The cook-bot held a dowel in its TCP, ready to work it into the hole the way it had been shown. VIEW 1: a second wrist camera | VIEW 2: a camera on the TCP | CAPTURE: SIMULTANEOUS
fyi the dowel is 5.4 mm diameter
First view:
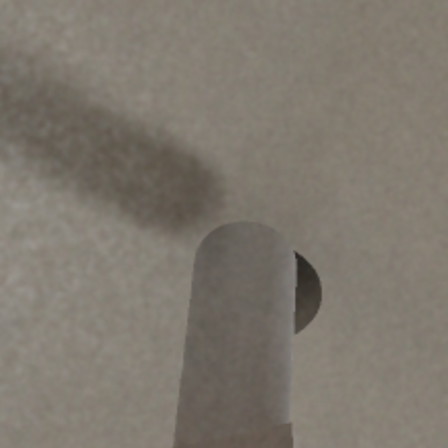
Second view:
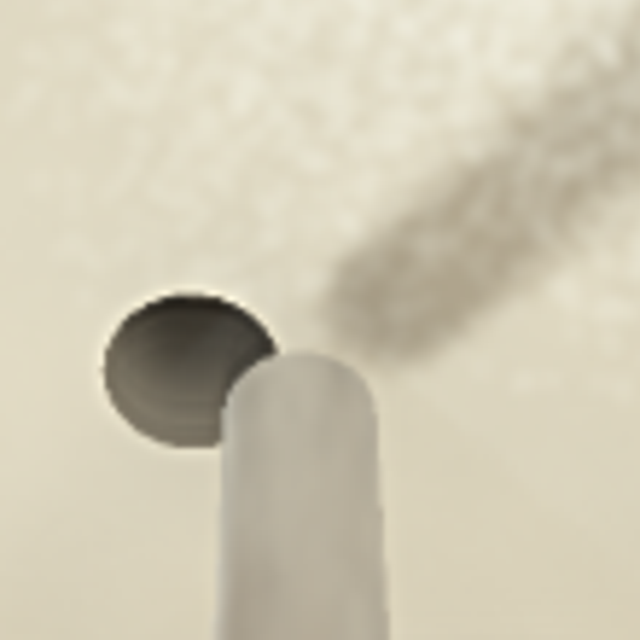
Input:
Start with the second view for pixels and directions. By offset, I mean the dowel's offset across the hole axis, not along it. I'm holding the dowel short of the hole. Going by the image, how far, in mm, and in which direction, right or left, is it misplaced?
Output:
4.0 mm, right
